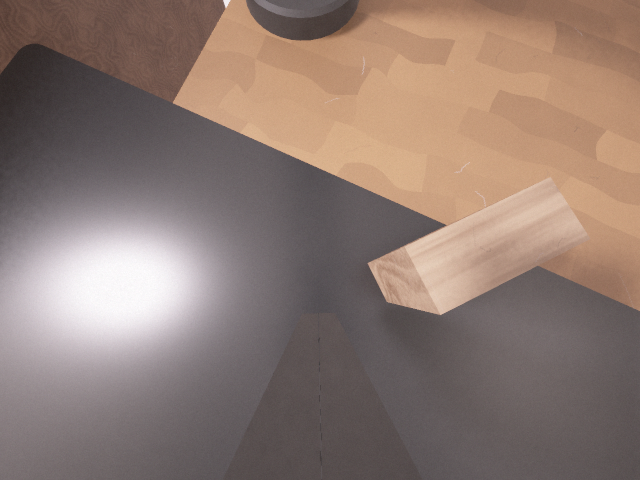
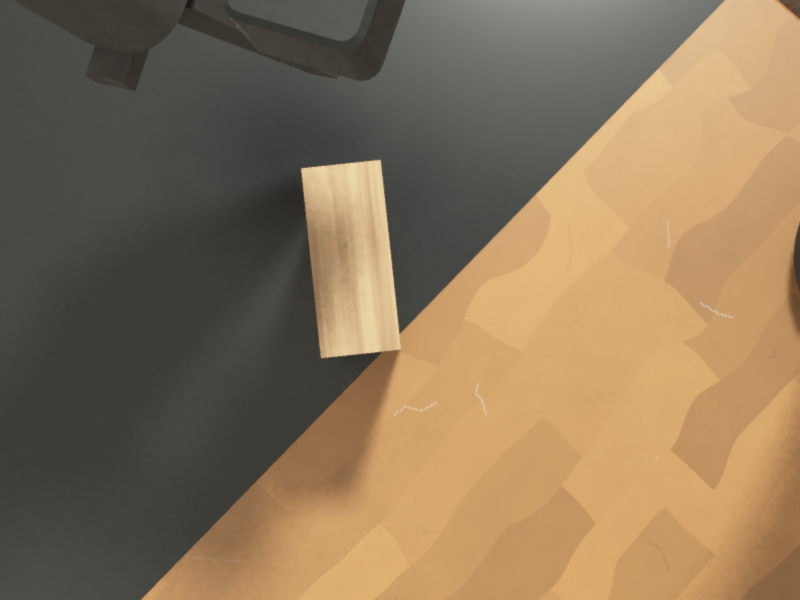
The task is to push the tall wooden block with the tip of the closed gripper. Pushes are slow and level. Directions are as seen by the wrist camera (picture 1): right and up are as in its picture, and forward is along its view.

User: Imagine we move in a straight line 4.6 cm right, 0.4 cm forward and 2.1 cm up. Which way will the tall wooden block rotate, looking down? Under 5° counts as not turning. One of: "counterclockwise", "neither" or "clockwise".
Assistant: neither

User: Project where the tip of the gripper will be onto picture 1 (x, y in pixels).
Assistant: [423, 272]

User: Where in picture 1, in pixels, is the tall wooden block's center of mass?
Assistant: [449, 254]

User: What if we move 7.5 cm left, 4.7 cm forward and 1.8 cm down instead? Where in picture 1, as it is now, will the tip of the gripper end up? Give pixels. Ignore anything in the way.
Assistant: [194, 328]

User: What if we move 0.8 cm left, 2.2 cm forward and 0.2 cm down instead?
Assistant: [303, 313]

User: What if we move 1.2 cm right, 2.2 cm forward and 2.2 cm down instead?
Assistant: [342, 353]

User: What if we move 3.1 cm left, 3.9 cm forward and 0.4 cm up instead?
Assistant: [265, 293]

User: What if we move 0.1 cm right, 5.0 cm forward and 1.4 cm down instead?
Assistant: [321, 319]

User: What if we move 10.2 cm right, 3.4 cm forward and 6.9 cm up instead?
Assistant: [503, 178]

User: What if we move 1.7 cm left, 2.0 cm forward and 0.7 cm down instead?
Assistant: [285, 324]
